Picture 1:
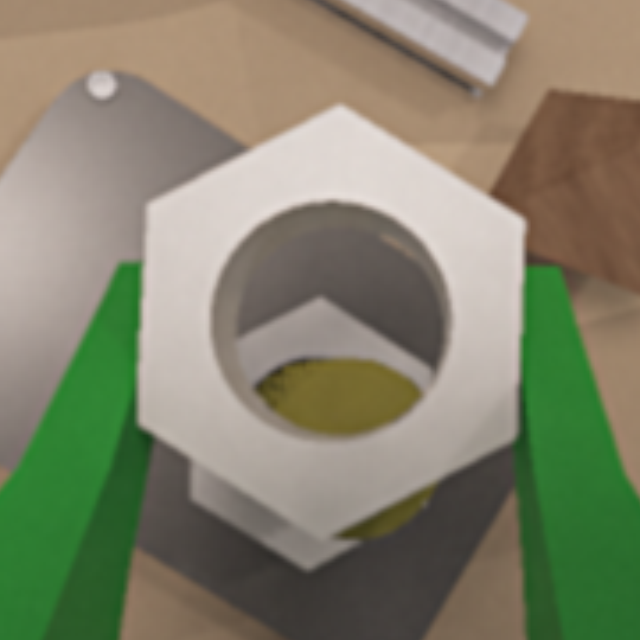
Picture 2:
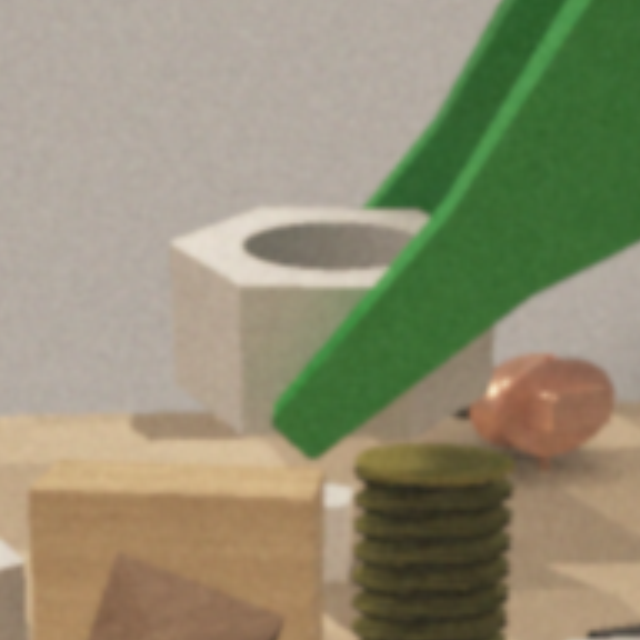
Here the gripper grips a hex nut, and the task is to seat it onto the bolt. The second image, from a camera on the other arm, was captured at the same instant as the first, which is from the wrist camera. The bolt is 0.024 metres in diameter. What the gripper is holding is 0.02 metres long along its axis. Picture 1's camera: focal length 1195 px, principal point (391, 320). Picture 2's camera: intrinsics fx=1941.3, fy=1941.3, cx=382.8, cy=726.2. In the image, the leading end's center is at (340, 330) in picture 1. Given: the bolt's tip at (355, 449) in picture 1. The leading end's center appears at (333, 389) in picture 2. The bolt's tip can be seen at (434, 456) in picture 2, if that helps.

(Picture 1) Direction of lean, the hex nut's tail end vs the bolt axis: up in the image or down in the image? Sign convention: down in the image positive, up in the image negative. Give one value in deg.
-1
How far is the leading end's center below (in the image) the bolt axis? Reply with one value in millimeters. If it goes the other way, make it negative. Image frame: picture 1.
-14.7
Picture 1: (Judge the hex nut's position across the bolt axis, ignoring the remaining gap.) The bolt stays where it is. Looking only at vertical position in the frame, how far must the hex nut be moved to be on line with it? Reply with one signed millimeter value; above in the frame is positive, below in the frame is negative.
-14.7 mm
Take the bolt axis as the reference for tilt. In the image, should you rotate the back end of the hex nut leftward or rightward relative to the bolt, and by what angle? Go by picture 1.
Rightward, 11°
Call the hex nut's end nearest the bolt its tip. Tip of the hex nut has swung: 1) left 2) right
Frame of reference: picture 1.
2
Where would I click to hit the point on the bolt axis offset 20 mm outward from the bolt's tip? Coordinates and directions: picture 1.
(383, 460)
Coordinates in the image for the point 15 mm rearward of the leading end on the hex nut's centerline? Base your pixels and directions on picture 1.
(333, 323)
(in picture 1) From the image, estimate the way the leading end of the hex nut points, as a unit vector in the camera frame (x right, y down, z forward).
[0.00, 0.06, 1.00]
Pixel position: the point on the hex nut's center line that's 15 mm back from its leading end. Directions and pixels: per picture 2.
(333, 284)
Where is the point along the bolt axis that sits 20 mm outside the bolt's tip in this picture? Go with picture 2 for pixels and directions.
(439, 315)
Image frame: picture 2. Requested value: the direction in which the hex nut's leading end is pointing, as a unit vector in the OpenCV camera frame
[-0.01, 0.87, 0.49]
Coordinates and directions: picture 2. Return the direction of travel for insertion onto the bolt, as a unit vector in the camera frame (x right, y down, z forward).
[-0.02, 0.95, 0.32]
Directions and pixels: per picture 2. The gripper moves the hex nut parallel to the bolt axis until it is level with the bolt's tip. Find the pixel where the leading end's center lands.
(332, 459)
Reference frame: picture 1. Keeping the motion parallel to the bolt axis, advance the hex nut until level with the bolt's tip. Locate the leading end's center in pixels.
(329, 333)
